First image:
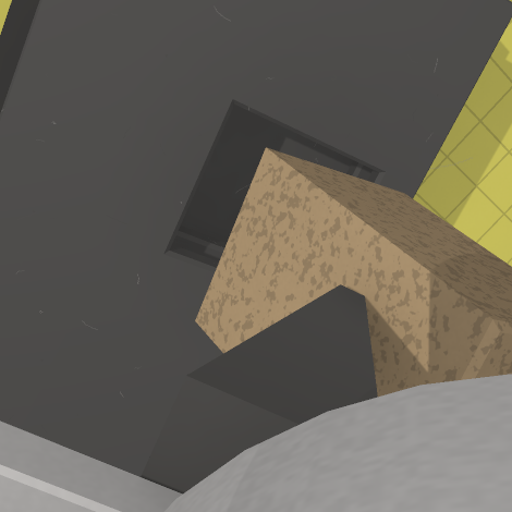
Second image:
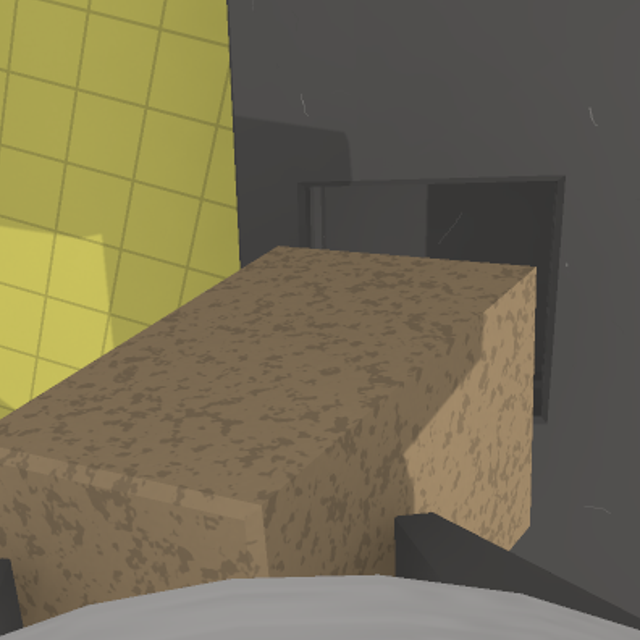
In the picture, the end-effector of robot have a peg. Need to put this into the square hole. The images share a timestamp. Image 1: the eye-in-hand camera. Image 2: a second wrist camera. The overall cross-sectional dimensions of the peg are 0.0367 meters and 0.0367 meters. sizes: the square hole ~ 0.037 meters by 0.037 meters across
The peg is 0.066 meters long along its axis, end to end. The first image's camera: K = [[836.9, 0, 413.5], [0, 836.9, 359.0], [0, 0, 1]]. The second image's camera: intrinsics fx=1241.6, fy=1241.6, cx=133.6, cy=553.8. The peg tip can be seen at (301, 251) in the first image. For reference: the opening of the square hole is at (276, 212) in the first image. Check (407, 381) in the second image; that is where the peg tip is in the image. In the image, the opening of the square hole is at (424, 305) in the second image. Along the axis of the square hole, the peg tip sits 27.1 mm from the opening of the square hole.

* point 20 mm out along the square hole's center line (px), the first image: (291, 246)
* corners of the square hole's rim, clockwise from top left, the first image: (235, 105), (380, 173), (311, 304), (169, 252)
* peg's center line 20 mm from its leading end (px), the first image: (354, 297)
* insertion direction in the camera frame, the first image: [-0.29, -0.50, 0.81]
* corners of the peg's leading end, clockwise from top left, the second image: (290, 252), (530, 272), (525, 512), (307, 469)
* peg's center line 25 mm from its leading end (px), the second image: (317, 459)
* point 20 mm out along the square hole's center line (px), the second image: (412, 350)
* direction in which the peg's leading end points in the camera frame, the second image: [0.59, -0.48, 0.64]
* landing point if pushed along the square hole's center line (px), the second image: (424, 317)
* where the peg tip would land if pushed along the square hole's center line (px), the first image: (280, 205)

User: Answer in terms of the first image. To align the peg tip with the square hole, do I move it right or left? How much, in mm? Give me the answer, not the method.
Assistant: left, 1.5 mm

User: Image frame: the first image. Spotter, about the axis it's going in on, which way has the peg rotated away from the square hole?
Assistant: Counterclockwise

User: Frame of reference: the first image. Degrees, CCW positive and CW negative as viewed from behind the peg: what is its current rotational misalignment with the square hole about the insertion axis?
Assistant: 1.7°

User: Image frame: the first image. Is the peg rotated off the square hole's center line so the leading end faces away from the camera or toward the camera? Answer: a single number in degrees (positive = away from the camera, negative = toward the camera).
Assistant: -13.4

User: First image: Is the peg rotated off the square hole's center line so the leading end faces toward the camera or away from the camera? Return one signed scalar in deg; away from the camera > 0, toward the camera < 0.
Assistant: -13.4

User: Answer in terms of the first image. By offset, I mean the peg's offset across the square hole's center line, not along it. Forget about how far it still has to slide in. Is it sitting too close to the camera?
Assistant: Yes

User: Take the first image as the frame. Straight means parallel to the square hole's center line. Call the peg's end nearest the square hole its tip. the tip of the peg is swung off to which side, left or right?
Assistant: left

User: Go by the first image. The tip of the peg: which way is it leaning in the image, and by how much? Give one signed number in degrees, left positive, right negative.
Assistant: 16.3°

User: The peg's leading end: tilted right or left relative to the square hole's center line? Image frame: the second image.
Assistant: right

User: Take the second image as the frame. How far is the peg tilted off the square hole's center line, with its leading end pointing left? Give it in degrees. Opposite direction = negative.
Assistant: -19.3
